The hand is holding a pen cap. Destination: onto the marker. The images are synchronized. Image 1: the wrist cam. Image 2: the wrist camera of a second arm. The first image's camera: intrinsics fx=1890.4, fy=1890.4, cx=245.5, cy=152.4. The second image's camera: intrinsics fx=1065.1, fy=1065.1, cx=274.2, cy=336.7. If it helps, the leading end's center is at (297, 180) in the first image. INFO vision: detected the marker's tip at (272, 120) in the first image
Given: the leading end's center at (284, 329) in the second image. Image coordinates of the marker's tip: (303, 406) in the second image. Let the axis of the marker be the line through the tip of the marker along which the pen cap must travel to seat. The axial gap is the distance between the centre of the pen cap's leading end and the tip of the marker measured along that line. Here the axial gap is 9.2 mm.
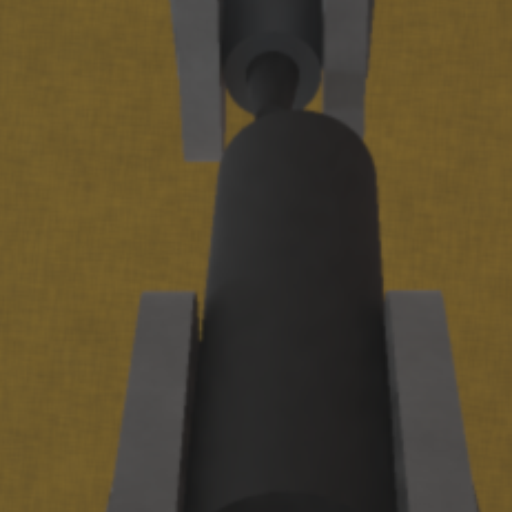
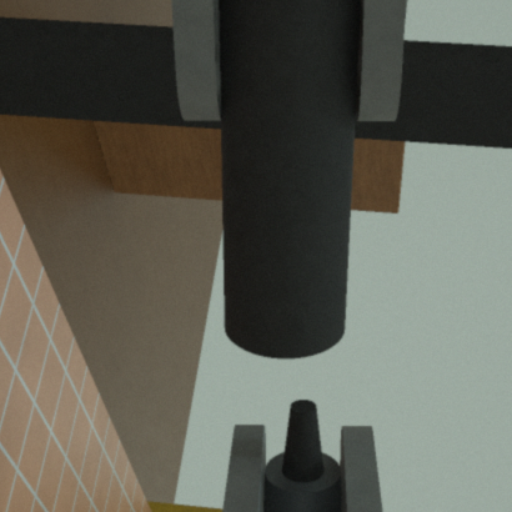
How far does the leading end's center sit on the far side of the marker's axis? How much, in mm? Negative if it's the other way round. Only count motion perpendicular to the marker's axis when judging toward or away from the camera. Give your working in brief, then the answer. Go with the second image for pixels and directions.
The second image: leading end at (284, 329), marker at (303, 406)
The first image: leading end at (297, 180), marker at (272, 120)
Let g be the gap along the axis, d the offset away from the second image's camera, and s the offset to the right in the second image
s ≈ -2.1 mm
In the second image it looks 8.2 mm out along the axis: 0.85 g + 0.52 d + 0.01 s = 8.2
In the first image it looks 4.8 mm out along the axis: 0.47 g + 0.88 d + 0.03 s = 4.8
Solving: g = 9.3 mm, d = 0.5 mm
So: 0.5
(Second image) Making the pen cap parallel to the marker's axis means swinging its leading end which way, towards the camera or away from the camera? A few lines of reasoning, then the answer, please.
If it were straight, the pen cap would be seen about 63° from end-on
It's seen about 60° from end-on
Its rear end leans 63 - 60 = 3° towards the camera, so its leading end points away from the camera
So: Towards
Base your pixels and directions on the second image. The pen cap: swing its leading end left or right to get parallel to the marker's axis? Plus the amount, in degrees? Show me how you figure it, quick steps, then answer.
Leading end at (284, 329)
30 mm back along its center line: (289, 47)
If it were straight, that would be at (284, 43)
The difference has a component of 4.8 px right
At about 10.76 px/mm, that's 4.8 / 10.76 = 0.4 mm
Its rear end leans asin(0.4 / 30) = 1° that way, so its leading end points left
So: 1 degree right
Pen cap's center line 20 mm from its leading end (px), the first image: (294, 306)
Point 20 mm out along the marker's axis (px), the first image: (270, 243)
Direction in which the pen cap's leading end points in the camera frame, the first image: [0.03, -0.44, 0.90]
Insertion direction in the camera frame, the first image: [0.02, -0.48, 0.88]
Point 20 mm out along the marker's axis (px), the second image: (304, 237)
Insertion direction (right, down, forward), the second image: [0.01, 0.89, 0.46]
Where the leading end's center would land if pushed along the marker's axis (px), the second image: (284, 402)
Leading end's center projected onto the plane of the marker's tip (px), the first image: (296, 126)
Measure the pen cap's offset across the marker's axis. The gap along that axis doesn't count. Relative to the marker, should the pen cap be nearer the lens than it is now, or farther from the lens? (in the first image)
Nearer
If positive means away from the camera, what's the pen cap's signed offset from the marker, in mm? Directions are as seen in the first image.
+0.6 mm
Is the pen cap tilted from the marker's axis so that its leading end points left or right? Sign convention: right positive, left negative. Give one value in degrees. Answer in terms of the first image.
1
